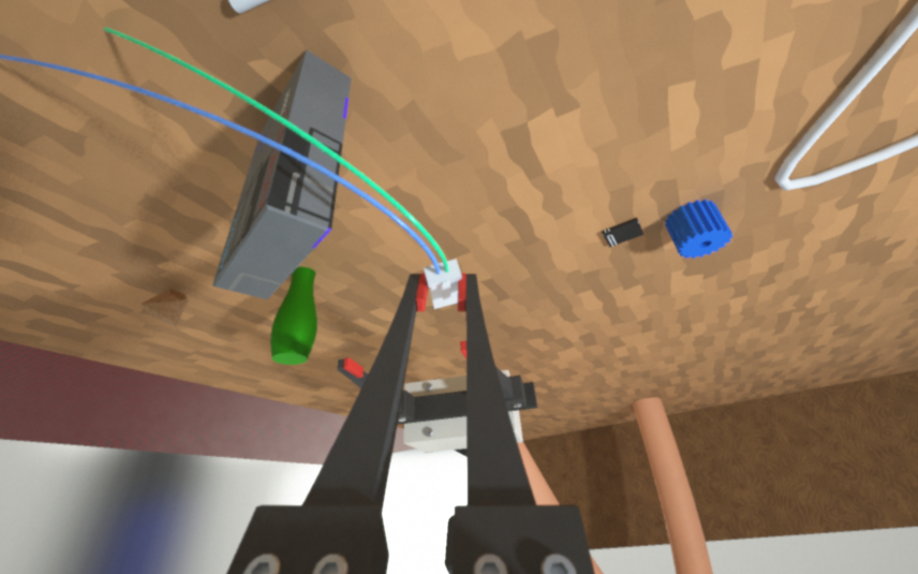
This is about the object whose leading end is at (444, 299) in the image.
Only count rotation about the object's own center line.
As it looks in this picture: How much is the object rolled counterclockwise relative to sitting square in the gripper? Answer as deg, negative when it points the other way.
16.6
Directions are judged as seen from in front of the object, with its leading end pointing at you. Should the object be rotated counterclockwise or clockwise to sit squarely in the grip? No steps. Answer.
counterclockwise
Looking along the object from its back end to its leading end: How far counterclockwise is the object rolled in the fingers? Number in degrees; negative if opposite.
16.6
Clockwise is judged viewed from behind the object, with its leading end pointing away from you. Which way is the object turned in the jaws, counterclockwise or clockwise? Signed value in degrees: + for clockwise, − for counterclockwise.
-16.6
